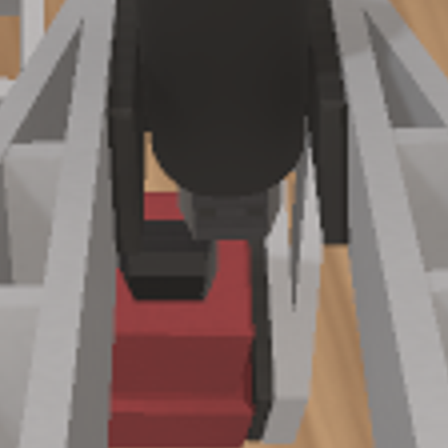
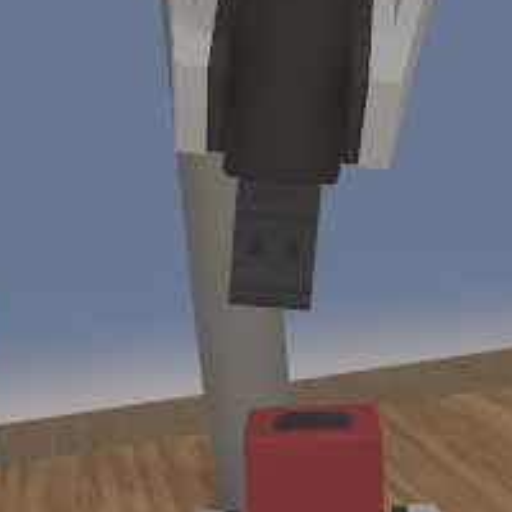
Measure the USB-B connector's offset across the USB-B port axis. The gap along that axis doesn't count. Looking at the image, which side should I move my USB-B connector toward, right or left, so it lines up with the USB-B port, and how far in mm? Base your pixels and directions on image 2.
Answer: Right, 3.8 mm
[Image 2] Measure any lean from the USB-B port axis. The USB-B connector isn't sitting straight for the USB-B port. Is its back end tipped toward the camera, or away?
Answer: Away
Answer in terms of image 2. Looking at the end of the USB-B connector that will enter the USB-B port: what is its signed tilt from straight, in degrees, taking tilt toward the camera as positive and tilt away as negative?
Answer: 3°
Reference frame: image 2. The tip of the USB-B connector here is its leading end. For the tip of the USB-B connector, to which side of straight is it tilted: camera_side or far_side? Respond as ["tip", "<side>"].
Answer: ["tip", "camera_side"]
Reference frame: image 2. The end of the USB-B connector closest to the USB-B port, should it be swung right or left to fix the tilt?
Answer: It should be swung right.
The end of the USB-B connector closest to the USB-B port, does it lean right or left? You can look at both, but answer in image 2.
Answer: It leans left.
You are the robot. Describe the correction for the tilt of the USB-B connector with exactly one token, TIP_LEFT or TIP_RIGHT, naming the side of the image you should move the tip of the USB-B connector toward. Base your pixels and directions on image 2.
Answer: TIP_RIGHT
